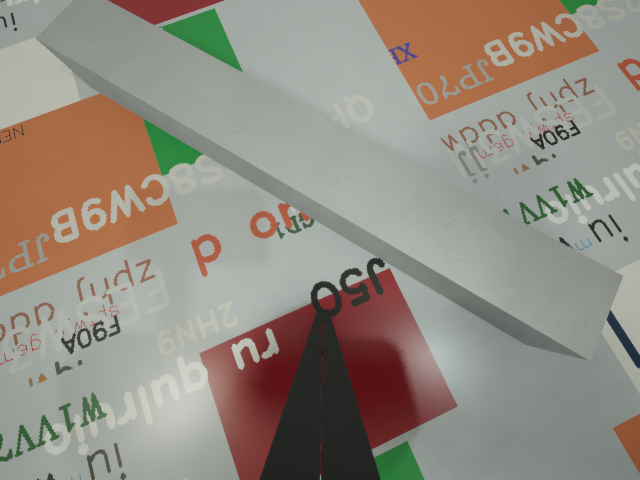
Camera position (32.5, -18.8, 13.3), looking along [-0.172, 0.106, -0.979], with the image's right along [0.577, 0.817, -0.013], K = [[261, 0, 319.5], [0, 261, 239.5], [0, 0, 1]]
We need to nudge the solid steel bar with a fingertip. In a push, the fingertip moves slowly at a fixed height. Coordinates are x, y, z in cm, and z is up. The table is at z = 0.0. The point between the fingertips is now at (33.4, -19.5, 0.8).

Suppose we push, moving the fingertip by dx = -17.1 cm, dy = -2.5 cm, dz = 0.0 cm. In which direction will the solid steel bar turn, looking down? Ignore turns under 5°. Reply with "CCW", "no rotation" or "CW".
no rotation
